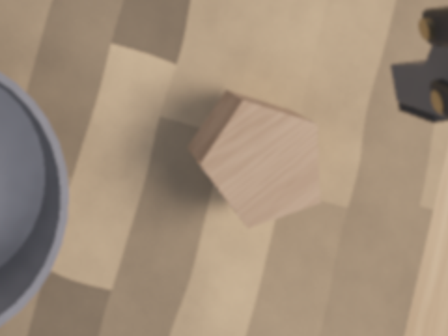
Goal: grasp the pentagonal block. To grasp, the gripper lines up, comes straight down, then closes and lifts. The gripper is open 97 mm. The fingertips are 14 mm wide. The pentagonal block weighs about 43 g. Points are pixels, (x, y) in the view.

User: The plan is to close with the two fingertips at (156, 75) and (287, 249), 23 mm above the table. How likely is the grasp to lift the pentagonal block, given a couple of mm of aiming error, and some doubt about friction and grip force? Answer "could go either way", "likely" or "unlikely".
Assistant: likely
